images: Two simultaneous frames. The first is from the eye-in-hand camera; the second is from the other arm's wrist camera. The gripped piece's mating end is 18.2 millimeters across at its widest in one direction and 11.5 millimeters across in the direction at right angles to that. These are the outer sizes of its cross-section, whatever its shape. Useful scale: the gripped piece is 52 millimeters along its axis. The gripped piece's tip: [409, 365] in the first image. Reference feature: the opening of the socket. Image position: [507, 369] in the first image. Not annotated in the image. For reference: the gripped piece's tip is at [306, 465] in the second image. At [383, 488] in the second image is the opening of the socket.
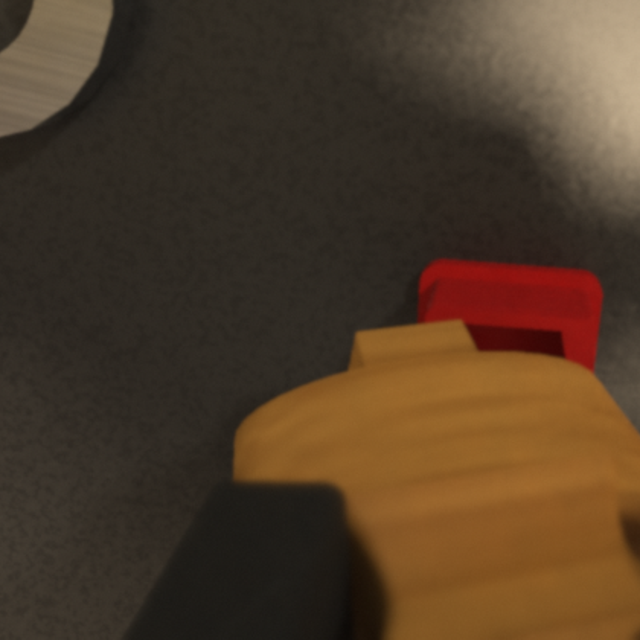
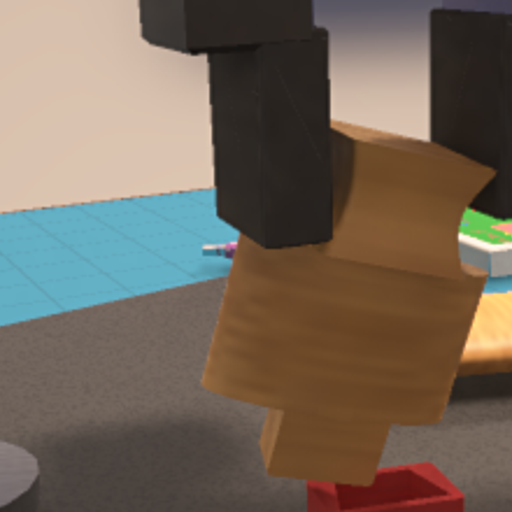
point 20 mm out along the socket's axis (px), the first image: [506, 450]
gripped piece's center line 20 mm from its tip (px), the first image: [443, 460]
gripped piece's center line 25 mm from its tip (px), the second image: [349, 318]
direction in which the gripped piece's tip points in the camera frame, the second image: [-0.25, 0.91, 0.32]
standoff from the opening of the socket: 4.9 mm
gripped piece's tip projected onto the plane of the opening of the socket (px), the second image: [307, 494]
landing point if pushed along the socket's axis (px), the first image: [414, 349]
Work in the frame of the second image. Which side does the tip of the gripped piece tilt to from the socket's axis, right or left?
left
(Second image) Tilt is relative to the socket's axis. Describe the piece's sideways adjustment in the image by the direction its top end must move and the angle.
Left, 17°
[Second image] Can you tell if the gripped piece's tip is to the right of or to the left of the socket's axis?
left
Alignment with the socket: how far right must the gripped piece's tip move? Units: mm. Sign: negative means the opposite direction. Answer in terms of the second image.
12.2
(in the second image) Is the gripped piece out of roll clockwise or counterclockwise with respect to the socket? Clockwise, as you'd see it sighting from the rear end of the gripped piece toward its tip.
counterclockwise
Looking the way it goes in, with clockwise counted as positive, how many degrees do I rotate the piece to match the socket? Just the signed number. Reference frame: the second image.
+5
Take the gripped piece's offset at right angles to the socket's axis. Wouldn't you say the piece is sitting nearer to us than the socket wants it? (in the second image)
Yes
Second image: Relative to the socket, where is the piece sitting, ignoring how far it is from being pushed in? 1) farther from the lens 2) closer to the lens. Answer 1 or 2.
2
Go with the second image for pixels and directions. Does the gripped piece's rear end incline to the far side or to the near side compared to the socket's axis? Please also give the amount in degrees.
far side, 2 degrees
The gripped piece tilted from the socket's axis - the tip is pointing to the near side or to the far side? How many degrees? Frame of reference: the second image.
near side, 2 degrees
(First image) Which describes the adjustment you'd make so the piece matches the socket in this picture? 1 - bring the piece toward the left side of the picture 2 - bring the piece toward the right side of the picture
2
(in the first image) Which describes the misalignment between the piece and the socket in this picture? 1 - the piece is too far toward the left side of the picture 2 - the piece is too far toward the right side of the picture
1
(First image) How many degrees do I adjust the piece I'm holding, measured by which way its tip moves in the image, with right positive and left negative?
17°
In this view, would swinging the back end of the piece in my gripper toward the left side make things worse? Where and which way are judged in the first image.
No
